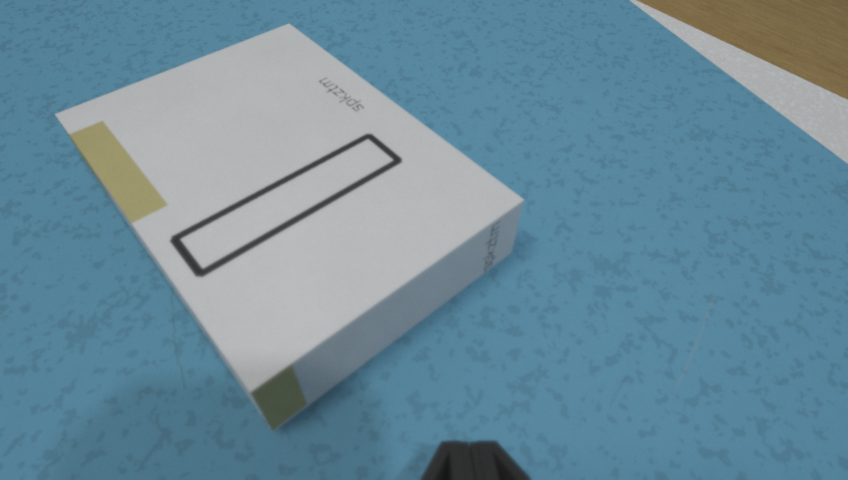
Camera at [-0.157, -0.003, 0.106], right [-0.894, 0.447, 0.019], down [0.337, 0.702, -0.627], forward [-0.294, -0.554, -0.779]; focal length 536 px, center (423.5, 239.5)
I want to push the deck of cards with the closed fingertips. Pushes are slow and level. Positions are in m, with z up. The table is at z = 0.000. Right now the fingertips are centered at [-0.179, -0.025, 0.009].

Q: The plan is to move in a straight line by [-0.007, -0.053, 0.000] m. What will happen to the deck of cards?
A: It slides, and turns counterclockwise by about 10° (seen from above).

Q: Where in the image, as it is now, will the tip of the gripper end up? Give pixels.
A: [383, 233]

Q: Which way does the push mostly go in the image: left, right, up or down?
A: up

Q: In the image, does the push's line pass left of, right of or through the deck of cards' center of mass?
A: Right of it
